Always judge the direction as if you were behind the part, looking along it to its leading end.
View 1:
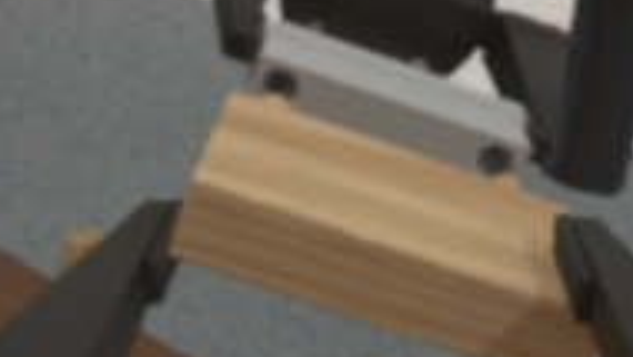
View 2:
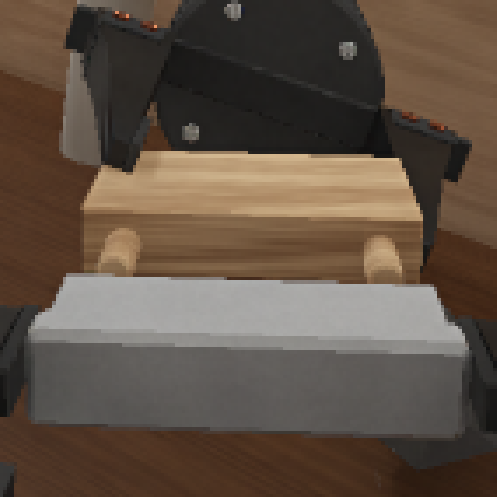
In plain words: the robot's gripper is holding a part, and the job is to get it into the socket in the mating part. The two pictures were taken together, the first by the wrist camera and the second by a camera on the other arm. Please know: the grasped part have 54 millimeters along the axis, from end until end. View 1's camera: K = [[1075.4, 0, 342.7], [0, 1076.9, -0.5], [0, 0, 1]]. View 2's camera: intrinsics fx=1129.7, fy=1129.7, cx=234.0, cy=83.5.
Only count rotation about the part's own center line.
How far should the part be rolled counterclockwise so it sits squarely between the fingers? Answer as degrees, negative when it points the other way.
18
